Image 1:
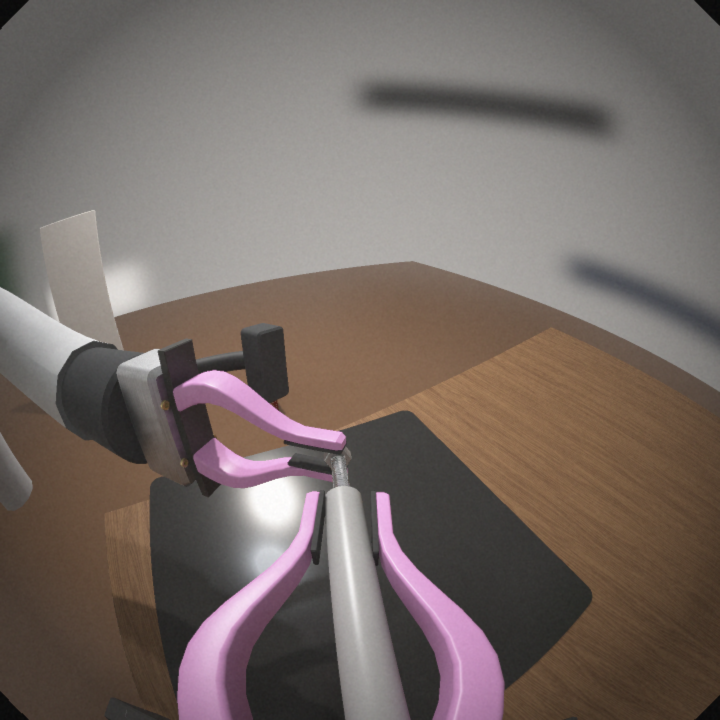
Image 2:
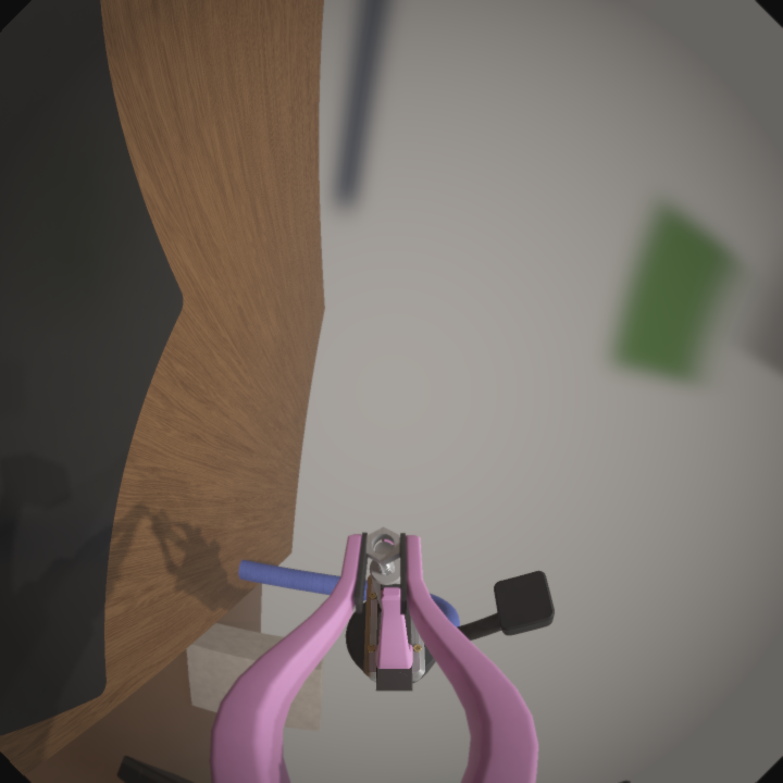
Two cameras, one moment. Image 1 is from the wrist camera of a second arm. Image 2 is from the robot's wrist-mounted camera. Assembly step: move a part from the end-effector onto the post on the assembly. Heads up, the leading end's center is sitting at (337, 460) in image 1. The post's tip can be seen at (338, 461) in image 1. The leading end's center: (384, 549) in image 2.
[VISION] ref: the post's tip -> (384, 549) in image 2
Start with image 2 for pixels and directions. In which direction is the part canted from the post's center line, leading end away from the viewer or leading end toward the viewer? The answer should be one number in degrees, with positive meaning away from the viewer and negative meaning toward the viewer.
1

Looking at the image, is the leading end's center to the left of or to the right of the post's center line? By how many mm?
0.0 mm

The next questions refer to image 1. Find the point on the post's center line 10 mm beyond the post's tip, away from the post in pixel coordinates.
(336, 446)

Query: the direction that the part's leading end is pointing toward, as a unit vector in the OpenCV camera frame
[0.15, 0.29, -0.95]

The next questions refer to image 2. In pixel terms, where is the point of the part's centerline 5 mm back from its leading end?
(383, 544)

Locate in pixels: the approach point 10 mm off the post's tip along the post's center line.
(383, 538)

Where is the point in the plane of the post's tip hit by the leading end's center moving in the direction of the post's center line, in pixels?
(384, 550)

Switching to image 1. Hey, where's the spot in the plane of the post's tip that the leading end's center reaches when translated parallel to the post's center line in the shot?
(338, 461)
